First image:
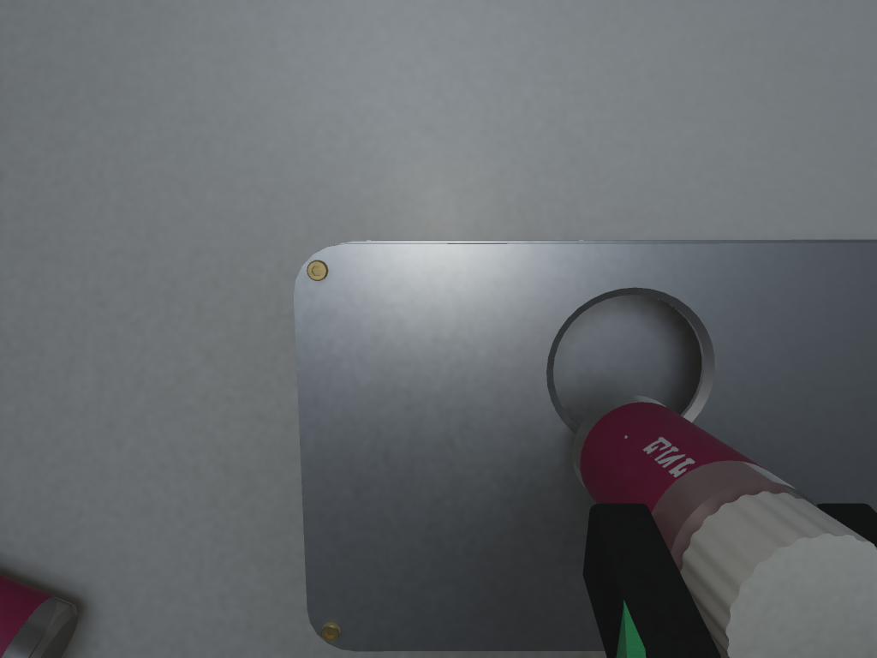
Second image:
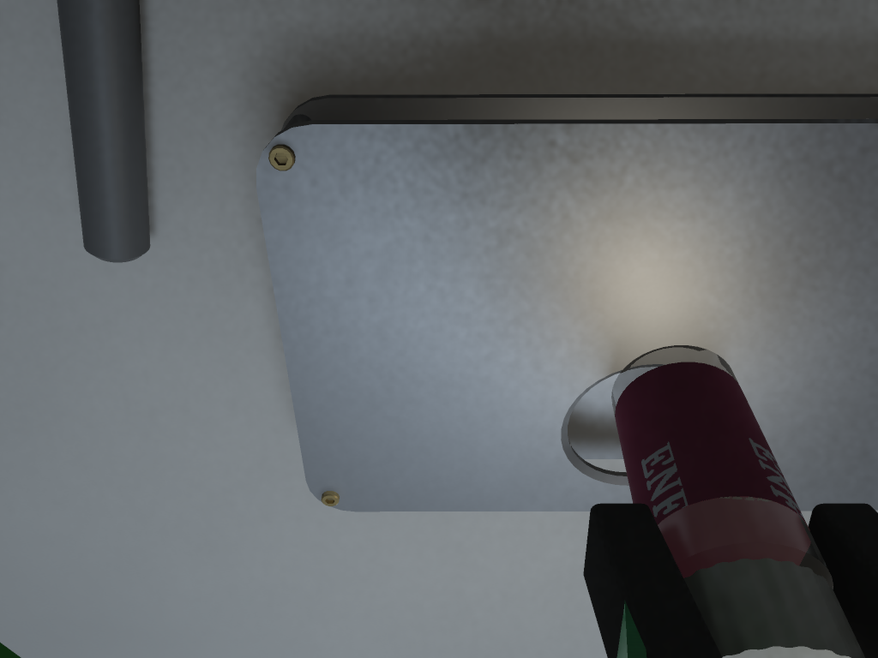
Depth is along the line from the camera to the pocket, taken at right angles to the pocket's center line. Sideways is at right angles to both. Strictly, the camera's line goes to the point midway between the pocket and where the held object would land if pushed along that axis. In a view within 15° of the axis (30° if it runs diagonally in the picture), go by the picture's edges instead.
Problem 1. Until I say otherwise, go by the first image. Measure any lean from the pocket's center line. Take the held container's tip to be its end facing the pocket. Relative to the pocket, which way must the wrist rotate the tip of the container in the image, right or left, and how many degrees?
Right, 5.0 degrees
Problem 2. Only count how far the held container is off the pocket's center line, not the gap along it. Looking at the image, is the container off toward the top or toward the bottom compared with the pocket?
It's off toward the bottom of the image.
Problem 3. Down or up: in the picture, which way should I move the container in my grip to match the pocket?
up
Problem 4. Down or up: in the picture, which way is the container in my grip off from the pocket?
down
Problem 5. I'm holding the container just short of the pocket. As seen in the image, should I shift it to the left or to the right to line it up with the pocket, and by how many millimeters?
To the right, 1.8 mm
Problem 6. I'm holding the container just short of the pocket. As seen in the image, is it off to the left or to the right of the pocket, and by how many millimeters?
To the left, 1.8 mm
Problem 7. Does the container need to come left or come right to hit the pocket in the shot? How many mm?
Right, 1.8 mm
